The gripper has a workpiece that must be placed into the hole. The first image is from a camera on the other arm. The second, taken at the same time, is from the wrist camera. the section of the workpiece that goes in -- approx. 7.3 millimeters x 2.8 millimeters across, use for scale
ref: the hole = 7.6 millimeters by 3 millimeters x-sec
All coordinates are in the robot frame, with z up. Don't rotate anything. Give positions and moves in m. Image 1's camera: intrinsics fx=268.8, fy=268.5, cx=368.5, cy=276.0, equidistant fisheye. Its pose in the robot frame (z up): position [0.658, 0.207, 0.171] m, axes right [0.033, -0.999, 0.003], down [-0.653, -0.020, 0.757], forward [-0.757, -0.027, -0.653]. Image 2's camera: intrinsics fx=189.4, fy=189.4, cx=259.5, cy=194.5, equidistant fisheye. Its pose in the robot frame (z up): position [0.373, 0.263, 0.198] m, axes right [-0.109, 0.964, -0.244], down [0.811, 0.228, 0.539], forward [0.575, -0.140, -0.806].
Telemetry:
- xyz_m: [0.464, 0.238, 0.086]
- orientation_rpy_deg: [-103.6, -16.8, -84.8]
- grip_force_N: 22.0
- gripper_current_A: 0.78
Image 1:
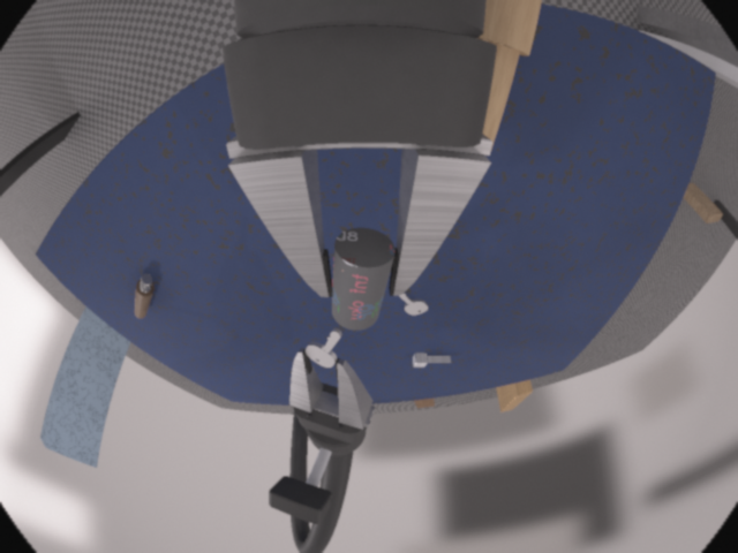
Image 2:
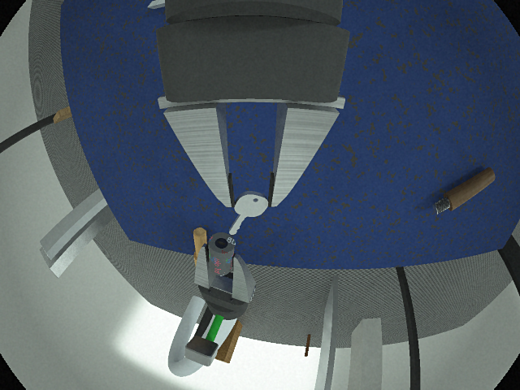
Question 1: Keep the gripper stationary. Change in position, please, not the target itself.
[0.000, 0.000, 0.000]
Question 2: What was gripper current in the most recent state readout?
0.78 A
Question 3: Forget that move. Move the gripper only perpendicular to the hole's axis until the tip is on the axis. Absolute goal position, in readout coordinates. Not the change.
[0.463, 0.229, 0.086]
